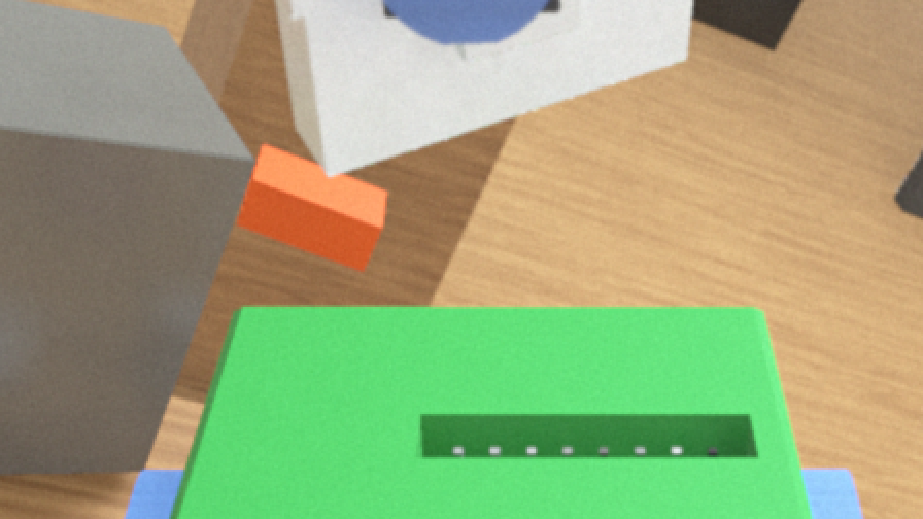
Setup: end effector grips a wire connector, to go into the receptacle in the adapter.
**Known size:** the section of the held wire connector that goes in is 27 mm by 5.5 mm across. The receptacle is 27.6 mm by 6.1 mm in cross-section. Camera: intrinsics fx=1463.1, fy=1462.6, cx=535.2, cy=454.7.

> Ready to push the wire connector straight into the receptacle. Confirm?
No. Tilt the wire connector's tail end 15° away from the viewer, pivoting on its leading end. Turn it 27° clockwise, as seen from its tail end. Shift the wire connector 6.8 mm to the right and 2.1 mm away from the viewer. Then push it straight in.
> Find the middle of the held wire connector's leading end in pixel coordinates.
(495, 96)
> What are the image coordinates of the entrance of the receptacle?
(586, 435)
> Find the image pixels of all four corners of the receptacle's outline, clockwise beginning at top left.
(419, 414), (750, 414), (759, 458), (415, 458)
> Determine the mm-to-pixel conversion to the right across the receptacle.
12.2
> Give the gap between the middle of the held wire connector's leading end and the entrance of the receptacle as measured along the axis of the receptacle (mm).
30.3 mm
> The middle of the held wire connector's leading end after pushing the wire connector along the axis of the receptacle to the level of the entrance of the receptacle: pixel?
(501, 450)
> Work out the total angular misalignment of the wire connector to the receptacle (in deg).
15°
